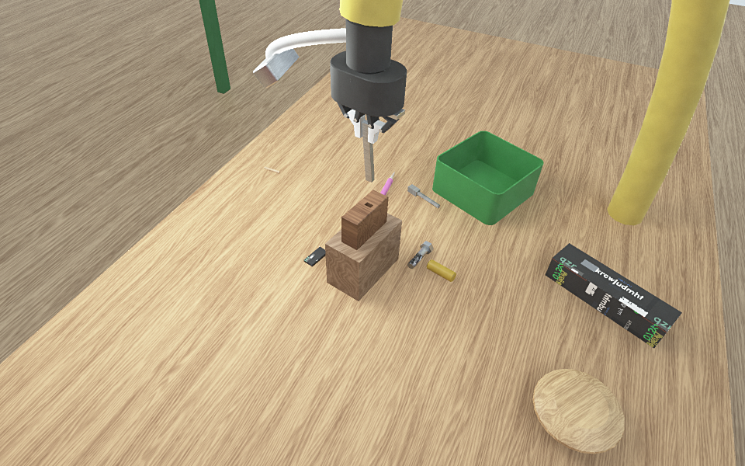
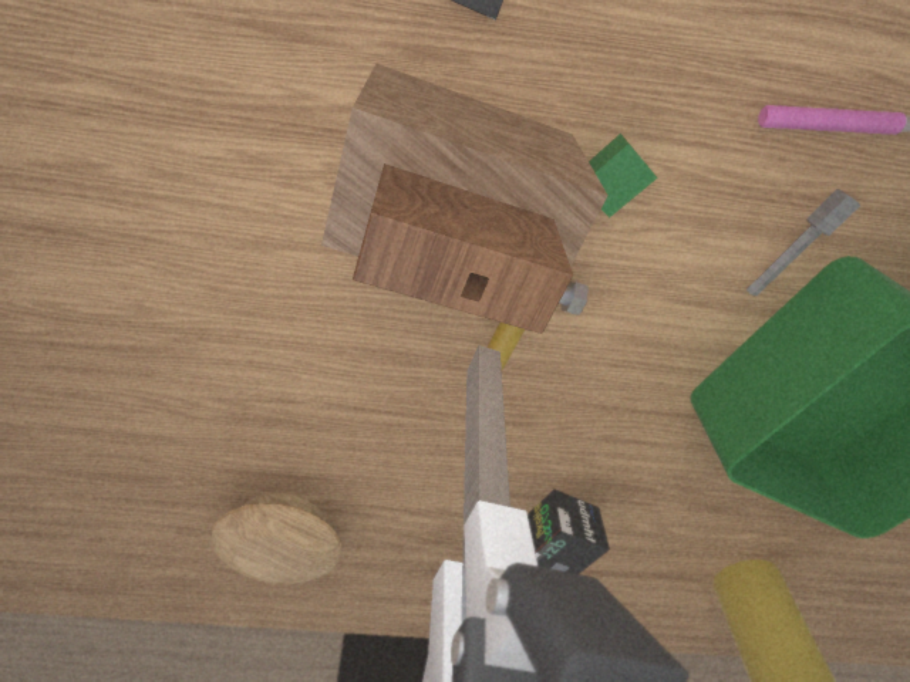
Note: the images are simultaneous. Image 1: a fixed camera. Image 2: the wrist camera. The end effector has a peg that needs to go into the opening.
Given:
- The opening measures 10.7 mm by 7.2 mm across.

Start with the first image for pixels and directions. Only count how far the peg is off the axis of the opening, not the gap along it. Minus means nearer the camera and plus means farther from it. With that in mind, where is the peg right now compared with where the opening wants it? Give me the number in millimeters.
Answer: +1 mm
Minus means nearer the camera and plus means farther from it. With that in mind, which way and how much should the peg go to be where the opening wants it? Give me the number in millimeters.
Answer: -1 mm
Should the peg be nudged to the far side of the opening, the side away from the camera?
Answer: No
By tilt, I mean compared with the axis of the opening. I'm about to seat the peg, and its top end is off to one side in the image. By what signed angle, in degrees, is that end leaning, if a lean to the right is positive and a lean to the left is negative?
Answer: -4°
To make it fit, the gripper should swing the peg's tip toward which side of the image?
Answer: Left
